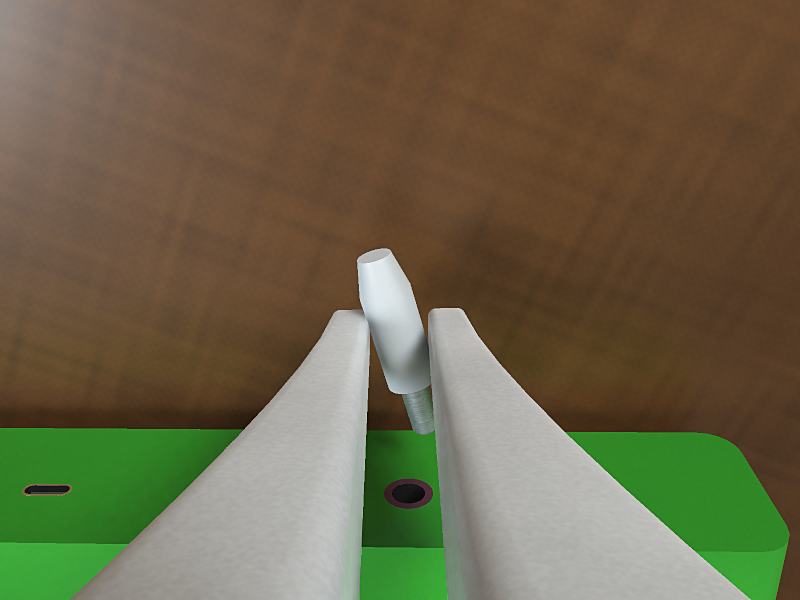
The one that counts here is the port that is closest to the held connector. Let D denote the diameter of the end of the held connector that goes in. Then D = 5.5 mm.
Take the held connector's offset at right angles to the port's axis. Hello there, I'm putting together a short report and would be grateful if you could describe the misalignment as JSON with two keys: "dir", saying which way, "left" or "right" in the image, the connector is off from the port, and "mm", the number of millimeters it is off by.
{"dir": "right", "mm": 3.7}

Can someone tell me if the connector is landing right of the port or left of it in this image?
It's landing right of it.

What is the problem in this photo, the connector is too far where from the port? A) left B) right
B

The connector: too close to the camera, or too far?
Too far

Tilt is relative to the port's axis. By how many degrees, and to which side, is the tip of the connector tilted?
15° to the right

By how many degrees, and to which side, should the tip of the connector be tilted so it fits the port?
15° to the left
